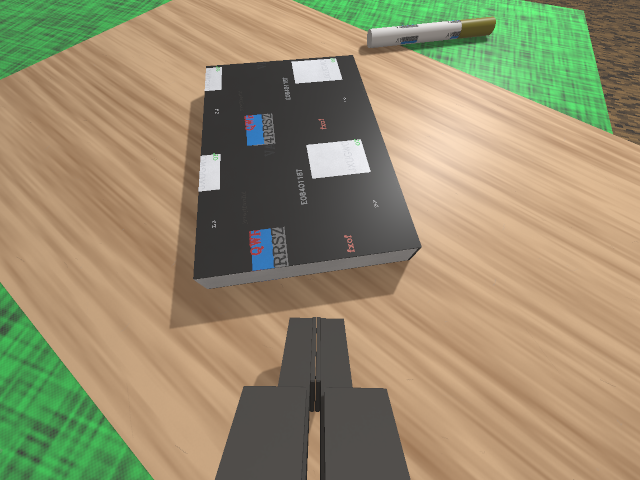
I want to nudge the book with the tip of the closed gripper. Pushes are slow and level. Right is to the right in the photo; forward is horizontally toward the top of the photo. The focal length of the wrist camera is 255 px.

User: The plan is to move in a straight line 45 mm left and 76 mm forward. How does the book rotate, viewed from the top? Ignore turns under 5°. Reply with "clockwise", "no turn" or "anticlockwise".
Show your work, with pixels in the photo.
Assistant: The push goes from (316, 330) to (248, 206).
In the photo, it goes mostly up.
The center of mass is at (294, 149). Projected to the push's height, it's at (293, 144).
The push's line passes left of the center of mass.
Pushing up, left of the center of mass, turns it clockwise.
Answer: clockwise
